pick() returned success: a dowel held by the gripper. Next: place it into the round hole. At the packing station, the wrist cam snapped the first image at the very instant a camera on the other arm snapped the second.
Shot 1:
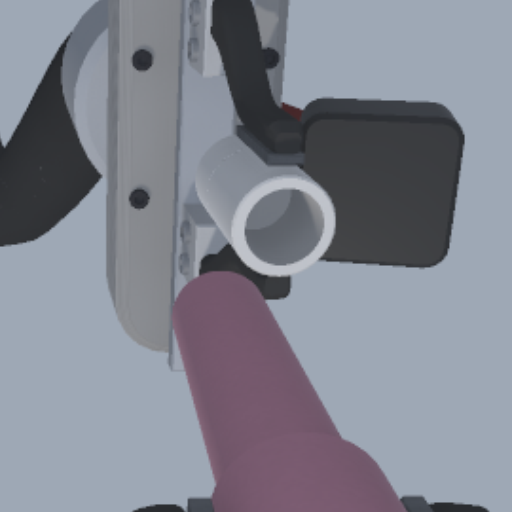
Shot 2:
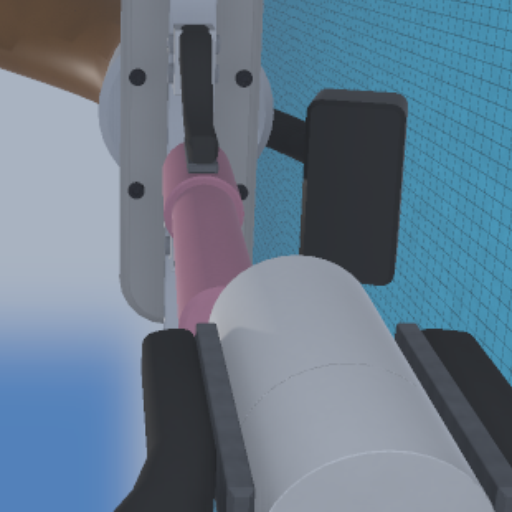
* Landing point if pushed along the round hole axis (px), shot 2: [256, 463]
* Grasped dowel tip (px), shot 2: [223, 331]
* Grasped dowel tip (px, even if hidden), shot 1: [217, 313]

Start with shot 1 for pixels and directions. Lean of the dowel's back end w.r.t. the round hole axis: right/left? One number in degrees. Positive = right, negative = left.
-5
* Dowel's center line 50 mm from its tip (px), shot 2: [204, 219]
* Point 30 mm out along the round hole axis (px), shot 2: [246, 217]
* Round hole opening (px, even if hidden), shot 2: [290, 328]
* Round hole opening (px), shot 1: [284, 227]
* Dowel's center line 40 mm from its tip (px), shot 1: [272, 446]

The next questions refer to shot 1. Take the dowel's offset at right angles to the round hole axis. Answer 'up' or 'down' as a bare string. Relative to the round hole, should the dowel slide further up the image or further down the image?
up

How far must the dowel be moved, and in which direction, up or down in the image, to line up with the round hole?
2.8 mm up
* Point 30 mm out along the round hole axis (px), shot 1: [344, 294]

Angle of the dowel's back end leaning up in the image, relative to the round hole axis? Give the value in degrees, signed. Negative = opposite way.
3

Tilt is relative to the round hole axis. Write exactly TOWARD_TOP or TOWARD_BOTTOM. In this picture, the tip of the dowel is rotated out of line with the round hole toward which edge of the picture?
TOWARD_BOTTOM
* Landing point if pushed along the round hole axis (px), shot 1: [180, 246]
